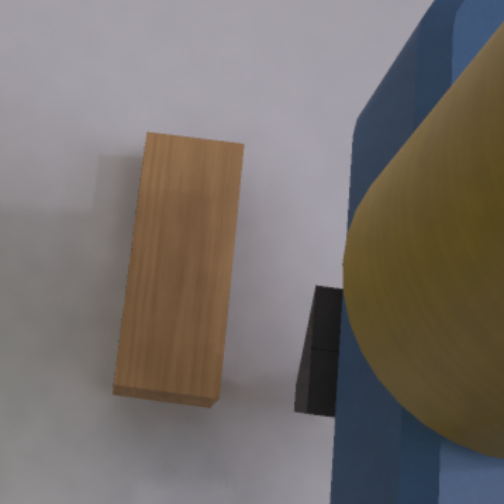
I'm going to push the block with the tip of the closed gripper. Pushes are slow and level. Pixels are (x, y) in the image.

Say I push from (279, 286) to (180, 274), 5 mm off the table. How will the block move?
It slides along with almost no turn.
